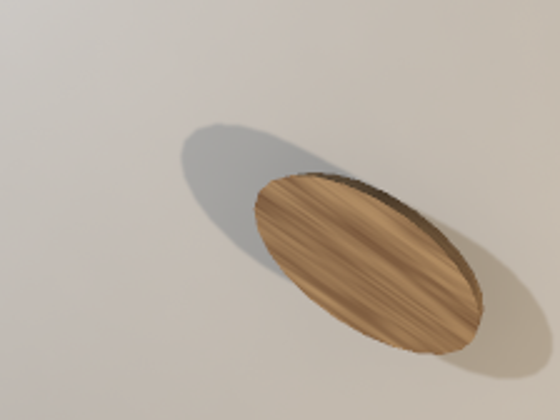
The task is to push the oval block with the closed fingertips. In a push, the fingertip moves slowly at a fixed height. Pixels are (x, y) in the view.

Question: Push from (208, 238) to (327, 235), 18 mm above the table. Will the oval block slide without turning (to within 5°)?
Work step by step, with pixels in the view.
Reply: In the view, it goes mostly right.
The center of mass is at (376, 262). Projected to the push's height, it's at (372, 265).
The push's line passes above the center of mass.
Pushing right, above the center of mass, turns it clockwise.
Answer: No
